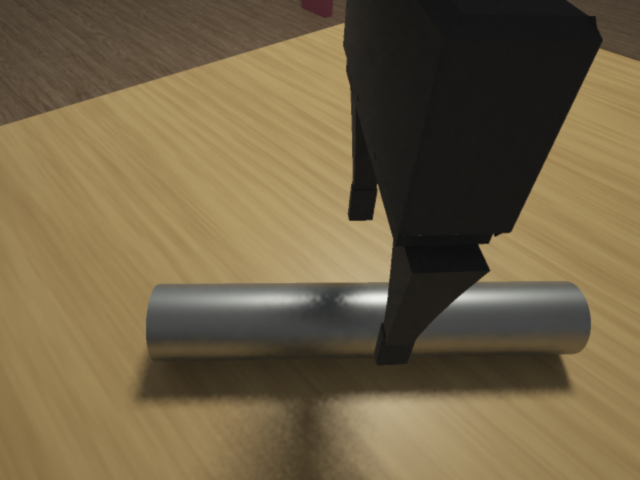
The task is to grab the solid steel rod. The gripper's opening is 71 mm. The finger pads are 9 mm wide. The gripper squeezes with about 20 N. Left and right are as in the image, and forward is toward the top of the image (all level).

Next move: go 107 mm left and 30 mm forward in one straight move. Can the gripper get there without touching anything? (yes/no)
yes
